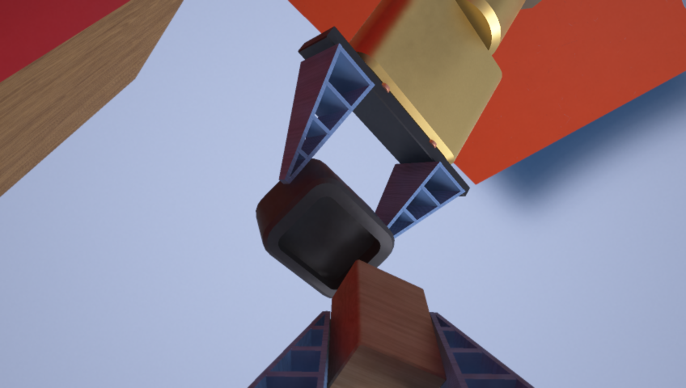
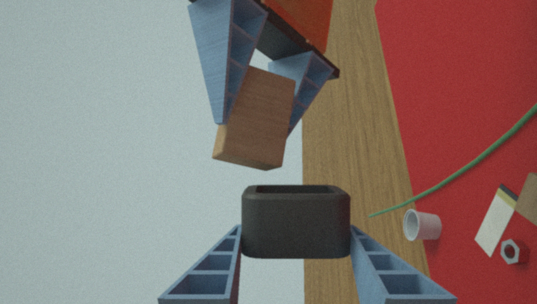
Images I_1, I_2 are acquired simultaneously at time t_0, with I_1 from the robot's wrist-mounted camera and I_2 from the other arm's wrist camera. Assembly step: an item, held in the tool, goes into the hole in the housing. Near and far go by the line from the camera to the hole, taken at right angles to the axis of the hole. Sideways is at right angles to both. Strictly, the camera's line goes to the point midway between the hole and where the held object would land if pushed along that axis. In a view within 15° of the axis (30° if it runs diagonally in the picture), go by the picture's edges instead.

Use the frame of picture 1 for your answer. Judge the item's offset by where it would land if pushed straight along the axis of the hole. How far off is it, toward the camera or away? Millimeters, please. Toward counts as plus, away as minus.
-20.9 mm
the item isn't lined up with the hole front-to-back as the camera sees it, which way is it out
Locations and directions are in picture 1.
back, away from the camera
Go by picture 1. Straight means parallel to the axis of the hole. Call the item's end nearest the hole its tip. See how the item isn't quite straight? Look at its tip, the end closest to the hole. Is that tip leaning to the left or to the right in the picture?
Right
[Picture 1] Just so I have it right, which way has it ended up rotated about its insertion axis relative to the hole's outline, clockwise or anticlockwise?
Anticlockwise
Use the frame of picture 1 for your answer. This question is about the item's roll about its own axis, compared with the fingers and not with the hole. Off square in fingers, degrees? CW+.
+27°
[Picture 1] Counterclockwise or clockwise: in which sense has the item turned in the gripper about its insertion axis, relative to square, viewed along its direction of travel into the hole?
Clockwise
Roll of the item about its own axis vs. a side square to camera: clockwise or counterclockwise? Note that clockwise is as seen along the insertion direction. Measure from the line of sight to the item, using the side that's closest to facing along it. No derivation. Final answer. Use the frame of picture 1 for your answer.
clockwise
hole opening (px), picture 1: x=331, y=245
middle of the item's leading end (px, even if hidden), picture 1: x=377, y=294
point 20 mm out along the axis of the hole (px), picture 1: x=346, y=273
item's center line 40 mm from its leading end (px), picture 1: x=385, y=381
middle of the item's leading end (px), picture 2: x=245, y=163
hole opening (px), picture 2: x=293, y=188
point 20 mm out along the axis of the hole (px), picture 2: x=293, y=144
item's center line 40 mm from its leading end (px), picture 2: x=261, y=81
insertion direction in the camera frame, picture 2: [0.00, 1.00, 0.03]
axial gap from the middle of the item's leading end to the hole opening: 11.6 mm
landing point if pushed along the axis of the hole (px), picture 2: x=245, y=188
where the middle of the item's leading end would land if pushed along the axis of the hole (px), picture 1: x=367, y=277
